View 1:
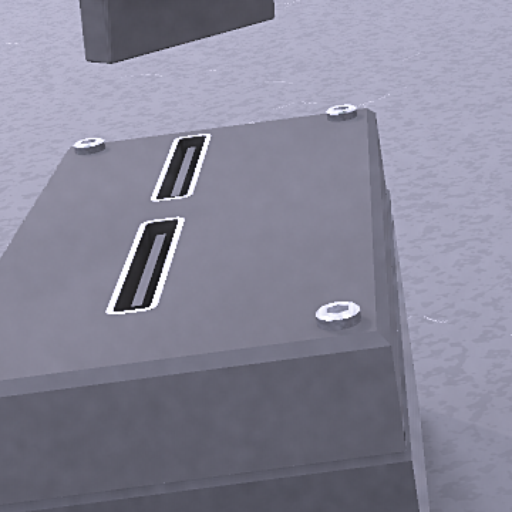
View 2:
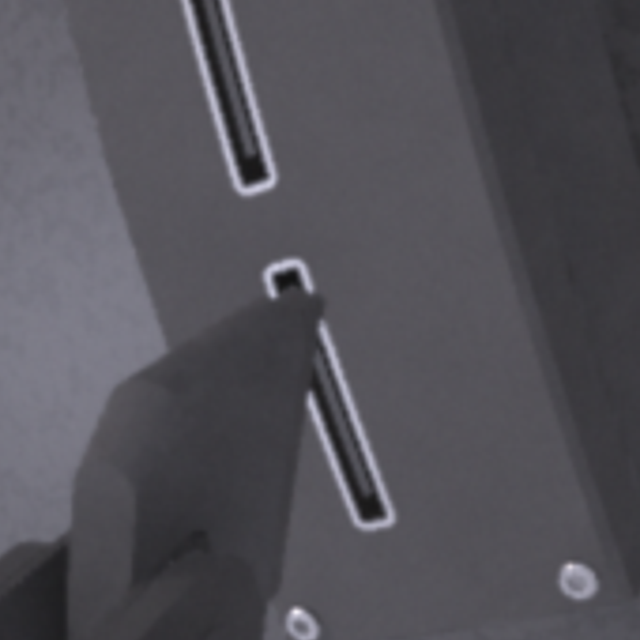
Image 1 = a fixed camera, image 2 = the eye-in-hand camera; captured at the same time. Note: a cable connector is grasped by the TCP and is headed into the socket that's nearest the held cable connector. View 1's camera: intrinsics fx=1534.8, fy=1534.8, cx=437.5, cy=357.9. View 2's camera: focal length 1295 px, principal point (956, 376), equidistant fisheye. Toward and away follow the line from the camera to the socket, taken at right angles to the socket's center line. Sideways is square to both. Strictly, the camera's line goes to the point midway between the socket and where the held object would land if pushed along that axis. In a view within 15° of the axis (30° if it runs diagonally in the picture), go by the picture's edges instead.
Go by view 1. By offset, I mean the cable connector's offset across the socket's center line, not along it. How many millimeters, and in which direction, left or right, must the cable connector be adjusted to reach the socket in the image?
10.1 mm, left
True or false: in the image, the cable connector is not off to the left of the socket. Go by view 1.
True
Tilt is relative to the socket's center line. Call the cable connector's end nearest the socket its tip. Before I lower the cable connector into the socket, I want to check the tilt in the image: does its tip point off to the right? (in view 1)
No
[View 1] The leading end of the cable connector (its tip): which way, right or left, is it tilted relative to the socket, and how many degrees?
Left, 5.8°
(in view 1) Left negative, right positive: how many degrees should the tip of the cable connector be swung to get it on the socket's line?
5.8°
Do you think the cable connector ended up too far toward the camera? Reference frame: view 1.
No
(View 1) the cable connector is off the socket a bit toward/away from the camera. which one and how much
away, 1.9 mm
